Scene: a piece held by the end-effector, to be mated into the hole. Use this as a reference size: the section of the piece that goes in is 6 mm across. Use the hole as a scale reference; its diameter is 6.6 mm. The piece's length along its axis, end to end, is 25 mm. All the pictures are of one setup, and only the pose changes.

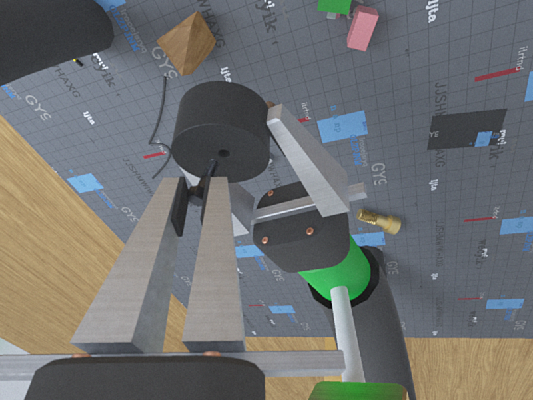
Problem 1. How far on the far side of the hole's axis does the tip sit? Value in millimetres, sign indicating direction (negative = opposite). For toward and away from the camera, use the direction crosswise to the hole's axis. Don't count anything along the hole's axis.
2.2
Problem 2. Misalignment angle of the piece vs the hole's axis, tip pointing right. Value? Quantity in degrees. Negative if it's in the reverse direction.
16
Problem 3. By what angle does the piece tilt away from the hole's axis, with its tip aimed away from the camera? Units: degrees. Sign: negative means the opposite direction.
2
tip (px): (214, 162)
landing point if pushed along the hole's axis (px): (215, 155)
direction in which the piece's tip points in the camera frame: [0.28, -0.80, 0.53]

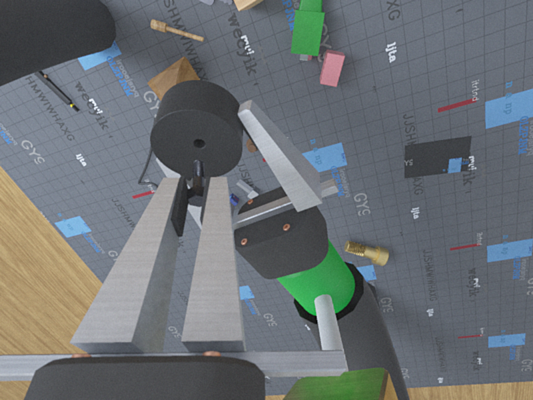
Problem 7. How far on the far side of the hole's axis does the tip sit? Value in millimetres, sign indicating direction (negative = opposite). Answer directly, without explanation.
-3.3
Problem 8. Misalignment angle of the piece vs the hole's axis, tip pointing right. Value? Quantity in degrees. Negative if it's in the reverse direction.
-5
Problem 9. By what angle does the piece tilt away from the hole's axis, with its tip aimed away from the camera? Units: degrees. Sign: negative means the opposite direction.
-1
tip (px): (199, 163)
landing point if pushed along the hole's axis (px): (202, 139)
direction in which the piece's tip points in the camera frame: [-0.11, -0.80, 0.60]

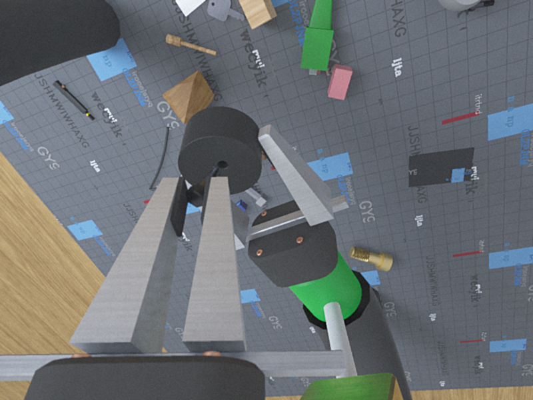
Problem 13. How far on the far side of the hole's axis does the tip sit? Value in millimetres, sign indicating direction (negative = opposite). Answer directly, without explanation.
-17.3
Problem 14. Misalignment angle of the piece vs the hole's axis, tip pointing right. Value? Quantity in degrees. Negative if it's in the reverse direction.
19
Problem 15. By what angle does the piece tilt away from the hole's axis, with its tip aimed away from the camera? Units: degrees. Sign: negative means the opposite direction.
7
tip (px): (216, 170)
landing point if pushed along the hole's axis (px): (219, 142)
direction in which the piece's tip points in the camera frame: [0.28, -0.62, 0.73]

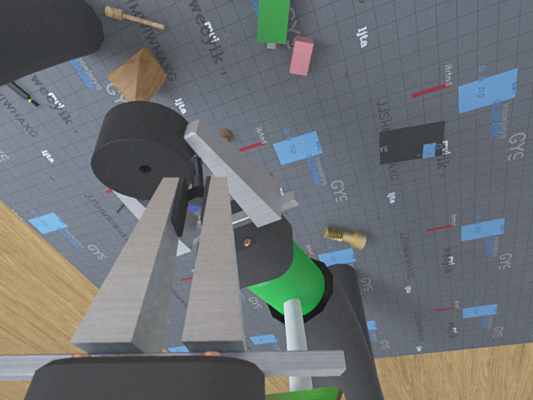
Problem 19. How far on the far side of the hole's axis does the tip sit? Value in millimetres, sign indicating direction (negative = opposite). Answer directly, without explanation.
-16.7
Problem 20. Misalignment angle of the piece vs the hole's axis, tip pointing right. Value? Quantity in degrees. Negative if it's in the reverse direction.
-6
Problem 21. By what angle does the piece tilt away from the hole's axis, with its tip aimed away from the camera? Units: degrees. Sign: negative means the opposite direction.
-5
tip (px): (196, 159)
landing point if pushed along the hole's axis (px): (196, 156)
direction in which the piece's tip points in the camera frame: [-0.16, -0.88, 0.46]

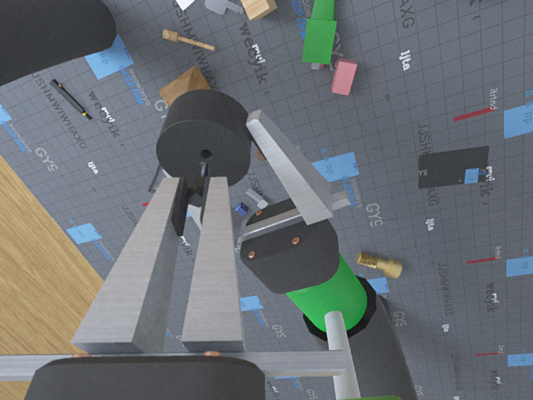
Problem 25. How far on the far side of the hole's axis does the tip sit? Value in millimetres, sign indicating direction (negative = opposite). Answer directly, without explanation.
-1.4
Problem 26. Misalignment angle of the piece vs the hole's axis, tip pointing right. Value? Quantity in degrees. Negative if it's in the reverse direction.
2
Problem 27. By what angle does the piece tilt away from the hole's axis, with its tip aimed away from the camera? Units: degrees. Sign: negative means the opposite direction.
1
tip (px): (205, 165)
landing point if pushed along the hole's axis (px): (207, 152)
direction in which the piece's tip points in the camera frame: [0.03, -0.75, 0.67]

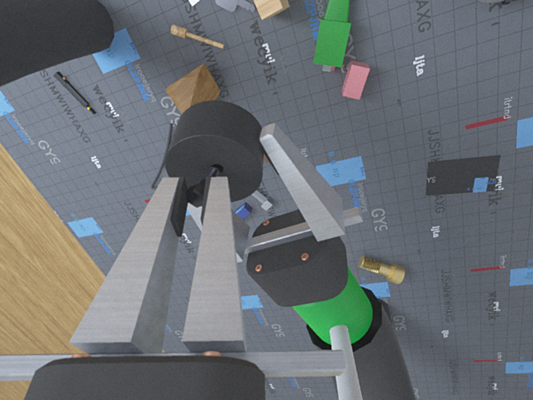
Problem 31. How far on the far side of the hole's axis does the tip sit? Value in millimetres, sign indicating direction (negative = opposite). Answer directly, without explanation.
1.4
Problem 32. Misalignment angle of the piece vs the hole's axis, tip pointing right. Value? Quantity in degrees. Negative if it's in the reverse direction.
15
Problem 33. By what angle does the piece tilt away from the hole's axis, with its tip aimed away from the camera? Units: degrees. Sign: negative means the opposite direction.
10
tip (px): (214, 171)
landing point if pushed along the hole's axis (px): (214, 170)
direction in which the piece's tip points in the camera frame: [0.25, -0.60, 0.76]

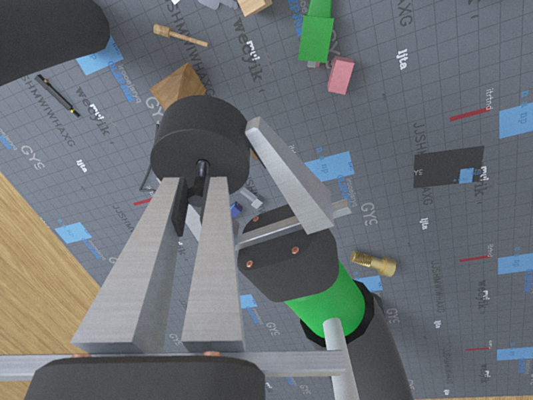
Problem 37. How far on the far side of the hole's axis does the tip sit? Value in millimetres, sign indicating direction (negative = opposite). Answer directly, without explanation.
0.0
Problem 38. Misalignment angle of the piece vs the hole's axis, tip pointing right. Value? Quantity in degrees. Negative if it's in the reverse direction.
0
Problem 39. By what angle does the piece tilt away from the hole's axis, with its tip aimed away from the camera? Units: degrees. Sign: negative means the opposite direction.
0
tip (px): (203, 164)
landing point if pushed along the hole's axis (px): (203, 164)
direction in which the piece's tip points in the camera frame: [-0.01, -0.78, 0.63]

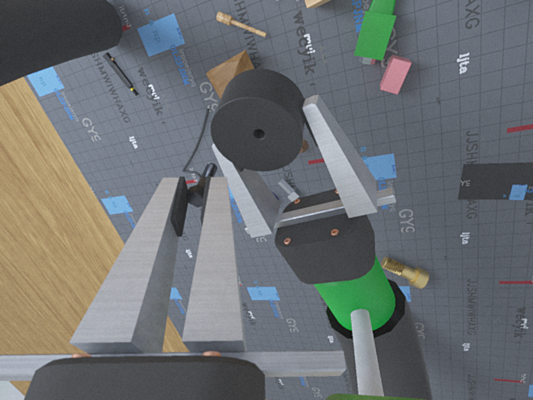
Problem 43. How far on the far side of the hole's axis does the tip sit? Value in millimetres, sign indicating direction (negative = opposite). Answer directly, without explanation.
11.5
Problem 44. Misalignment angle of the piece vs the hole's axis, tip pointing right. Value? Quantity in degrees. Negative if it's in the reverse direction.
4
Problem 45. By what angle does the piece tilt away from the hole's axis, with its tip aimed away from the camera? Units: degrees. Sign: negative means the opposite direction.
2
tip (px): (212, 166)
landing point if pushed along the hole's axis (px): (222, 138)
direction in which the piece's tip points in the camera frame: [0.20, -0.72, 0.67]
